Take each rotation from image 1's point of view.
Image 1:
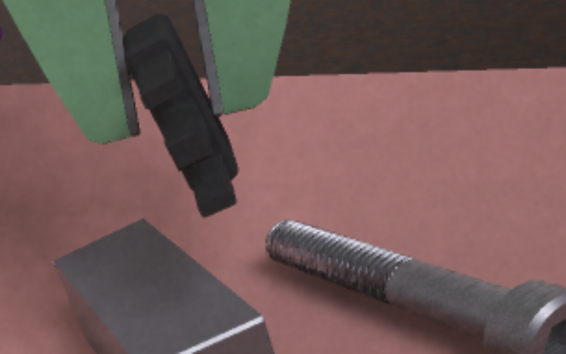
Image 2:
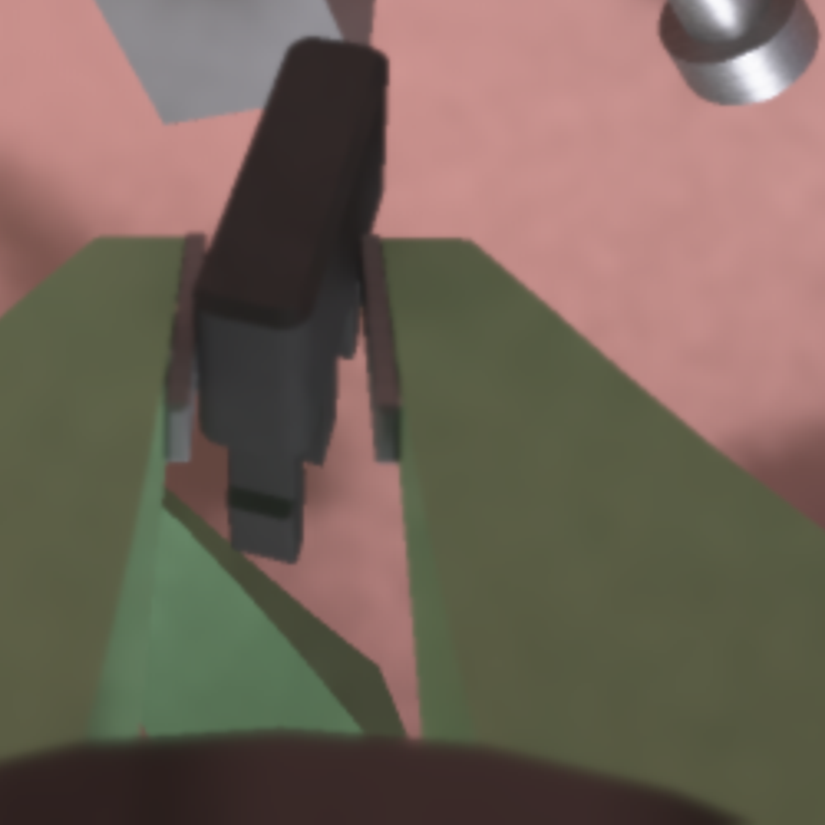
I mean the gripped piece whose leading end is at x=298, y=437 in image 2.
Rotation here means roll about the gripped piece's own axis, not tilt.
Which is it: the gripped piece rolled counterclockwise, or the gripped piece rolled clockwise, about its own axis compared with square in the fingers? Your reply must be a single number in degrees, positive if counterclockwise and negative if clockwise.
14.7

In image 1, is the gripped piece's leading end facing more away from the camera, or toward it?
Toward
